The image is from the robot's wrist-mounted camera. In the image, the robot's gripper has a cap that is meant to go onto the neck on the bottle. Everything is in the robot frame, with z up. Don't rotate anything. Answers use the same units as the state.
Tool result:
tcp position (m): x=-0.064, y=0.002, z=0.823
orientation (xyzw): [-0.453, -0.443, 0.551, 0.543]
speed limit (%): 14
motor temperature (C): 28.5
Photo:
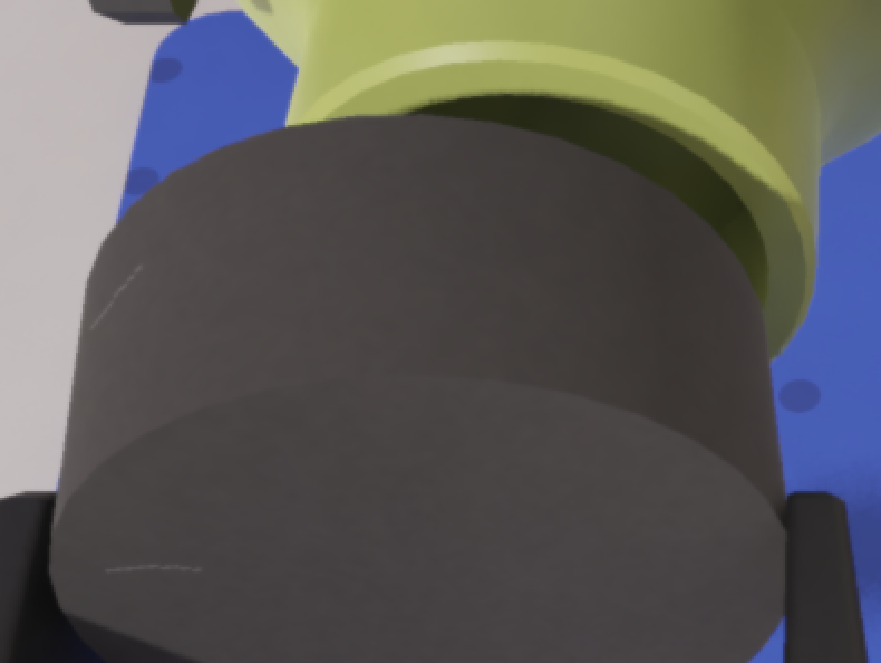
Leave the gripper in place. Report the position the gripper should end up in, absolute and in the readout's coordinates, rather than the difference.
x=-0.064, y=0.002, z=0.823
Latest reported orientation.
[-0.453, -0.443, 0.551, 0.543]
